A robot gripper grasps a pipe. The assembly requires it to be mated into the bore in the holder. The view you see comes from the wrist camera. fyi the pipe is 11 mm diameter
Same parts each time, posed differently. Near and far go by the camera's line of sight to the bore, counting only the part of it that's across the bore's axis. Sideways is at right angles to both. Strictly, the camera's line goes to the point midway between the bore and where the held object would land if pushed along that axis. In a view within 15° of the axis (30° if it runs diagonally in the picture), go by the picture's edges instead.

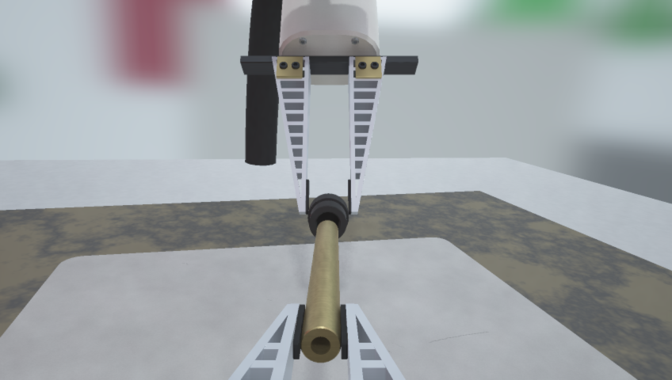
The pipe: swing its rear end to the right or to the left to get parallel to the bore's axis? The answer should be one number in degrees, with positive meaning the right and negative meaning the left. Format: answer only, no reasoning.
0

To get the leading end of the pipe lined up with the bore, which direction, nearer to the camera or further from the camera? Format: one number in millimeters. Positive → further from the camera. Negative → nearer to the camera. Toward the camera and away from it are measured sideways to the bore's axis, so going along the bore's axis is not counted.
0

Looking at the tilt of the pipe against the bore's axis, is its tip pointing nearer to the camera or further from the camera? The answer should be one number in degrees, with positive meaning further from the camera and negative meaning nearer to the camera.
0
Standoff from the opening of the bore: 12 mm

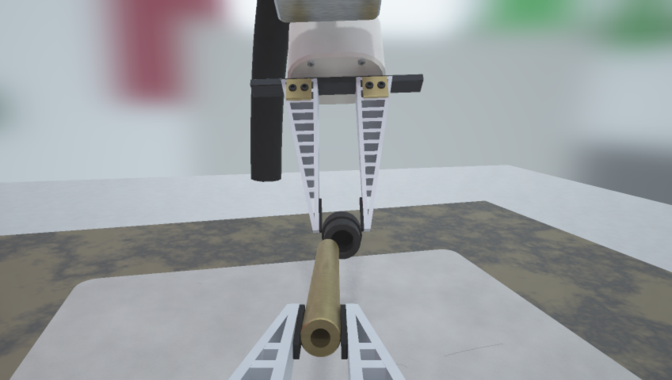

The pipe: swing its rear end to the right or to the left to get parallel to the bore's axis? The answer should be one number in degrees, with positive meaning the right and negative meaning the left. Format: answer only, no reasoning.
0

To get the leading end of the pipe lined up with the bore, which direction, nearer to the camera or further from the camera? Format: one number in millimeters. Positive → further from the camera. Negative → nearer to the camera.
1

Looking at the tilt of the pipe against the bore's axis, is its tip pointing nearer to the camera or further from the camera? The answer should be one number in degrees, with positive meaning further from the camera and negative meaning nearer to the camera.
5
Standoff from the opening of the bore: 14 mm

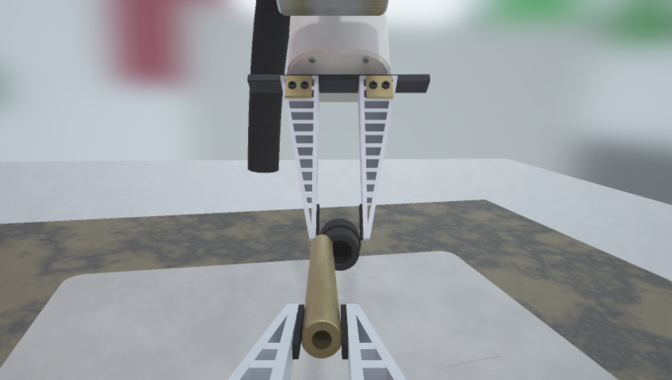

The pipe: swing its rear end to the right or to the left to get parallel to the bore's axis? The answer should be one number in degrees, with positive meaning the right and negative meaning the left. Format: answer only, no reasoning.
-2

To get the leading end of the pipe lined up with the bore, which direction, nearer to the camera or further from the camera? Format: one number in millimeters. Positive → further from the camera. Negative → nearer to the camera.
5

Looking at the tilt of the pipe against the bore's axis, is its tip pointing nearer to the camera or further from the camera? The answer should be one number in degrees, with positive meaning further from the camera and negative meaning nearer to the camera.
5
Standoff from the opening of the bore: 2 mm

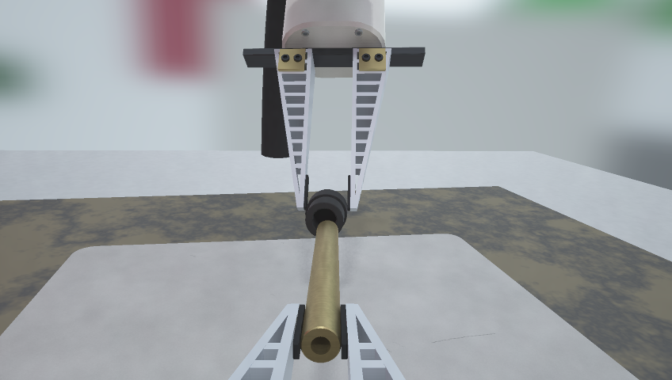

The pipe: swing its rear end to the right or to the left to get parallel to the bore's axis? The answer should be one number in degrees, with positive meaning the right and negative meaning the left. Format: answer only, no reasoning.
-3

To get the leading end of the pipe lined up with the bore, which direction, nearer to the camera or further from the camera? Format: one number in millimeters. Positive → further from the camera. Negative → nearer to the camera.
-2

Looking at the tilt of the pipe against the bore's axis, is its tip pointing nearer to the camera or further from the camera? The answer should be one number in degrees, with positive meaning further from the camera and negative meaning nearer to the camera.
2
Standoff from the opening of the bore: 8 mm

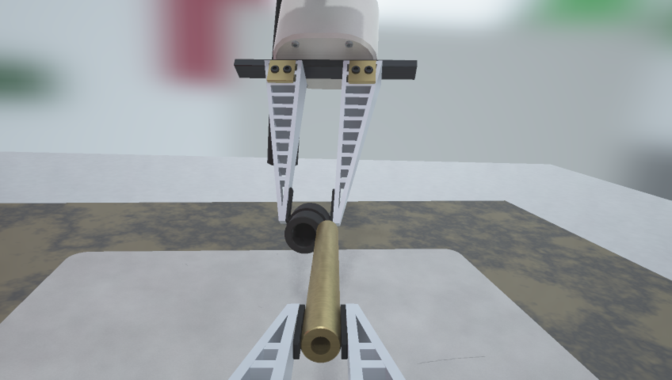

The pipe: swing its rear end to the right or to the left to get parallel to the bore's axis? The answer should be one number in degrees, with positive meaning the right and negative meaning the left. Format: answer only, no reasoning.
-5

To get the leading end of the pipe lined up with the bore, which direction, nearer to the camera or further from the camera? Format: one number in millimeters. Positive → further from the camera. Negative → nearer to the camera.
8
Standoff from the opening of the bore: 1 mm

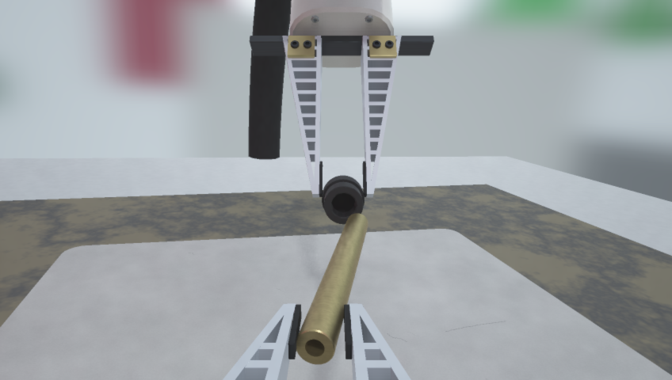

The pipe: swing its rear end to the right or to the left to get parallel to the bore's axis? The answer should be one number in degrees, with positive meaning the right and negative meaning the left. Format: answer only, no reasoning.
10

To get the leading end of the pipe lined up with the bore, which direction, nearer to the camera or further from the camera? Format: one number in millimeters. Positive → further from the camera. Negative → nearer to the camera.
-9

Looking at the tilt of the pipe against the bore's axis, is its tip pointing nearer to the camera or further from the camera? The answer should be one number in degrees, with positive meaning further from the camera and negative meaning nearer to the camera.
-1

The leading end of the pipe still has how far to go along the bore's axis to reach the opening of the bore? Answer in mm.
Hard to tell from nearly end-on: about 0 to 18 mm. A look from the side would help.

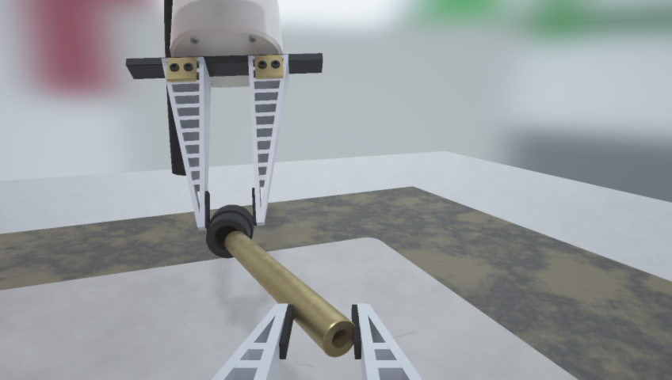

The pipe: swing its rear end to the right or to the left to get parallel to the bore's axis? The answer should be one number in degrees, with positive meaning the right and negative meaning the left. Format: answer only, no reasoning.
-20

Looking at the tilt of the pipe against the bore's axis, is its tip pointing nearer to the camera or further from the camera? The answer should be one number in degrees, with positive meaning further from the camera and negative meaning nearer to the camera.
9
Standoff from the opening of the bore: 3 mm

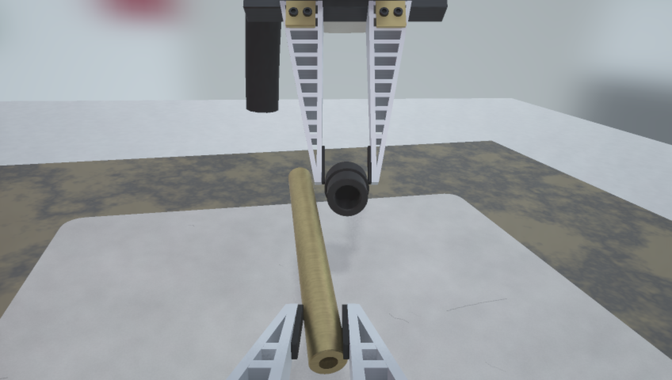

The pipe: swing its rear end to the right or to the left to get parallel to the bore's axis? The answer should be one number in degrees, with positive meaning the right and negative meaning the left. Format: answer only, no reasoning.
-10

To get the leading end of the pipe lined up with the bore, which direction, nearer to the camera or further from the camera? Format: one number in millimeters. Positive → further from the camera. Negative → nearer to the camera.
9

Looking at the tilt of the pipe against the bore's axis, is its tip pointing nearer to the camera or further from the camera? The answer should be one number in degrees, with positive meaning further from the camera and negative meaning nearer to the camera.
-12
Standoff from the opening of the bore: 2 mm
